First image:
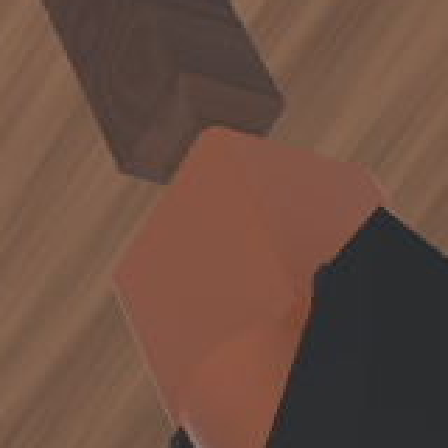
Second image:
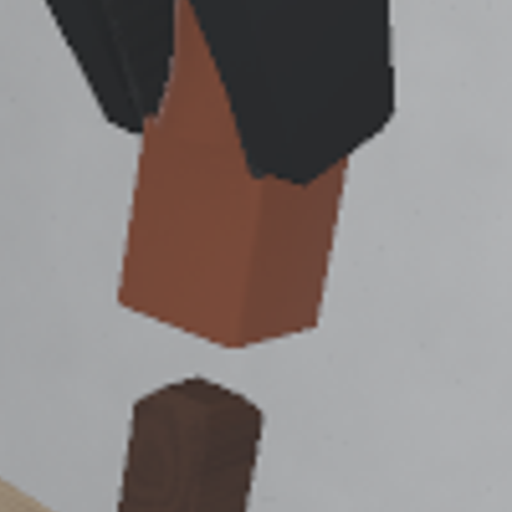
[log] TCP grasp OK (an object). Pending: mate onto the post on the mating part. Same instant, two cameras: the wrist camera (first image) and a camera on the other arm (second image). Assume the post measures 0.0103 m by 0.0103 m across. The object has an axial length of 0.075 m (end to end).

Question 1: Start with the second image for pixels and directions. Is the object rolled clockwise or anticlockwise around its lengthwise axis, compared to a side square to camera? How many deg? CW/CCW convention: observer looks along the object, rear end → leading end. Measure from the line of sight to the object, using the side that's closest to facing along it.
clockwise, 35°
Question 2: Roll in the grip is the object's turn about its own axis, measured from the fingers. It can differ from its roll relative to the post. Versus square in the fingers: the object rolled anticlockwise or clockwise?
anticlockwise
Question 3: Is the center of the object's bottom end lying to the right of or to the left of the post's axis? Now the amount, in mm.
0 mm
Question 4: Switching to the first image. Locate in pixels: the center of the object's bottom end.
(241, 225)
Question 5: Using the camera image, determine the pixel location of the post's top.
(211, 153)
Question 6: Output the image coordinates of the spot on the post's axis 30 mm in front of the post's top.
(338, 408)
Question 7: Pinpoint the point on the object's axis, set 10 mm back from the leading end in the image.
(283, 309)
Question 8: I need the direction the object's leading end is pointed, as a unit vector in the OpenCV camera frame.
[-0.37, -0.61, 0.71]
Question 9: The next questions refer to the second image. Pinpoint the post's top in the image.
(203, 390)
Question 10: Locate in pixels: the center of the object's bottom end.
(217, 315)
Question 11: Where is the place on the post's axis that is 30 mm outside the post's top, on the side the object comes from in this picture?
(249, 122)
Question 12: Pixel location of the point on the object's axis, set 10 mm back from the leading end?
(233, 226)
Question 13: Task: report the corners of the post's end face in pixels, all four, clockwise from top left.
(162, 386), (198, 376), (243, 395), (208, 406)
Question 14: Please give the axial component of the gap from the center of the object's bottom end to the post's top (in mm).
9 mm
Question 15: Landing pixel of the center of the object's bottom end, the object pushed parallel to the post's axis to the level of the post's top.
(204, 392)
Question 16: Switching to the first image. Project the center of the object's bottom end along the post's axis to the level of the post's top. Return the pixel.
(207, 156)
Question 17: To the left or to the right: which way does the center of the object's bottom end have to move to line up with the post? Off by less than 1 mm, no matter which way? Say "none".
none
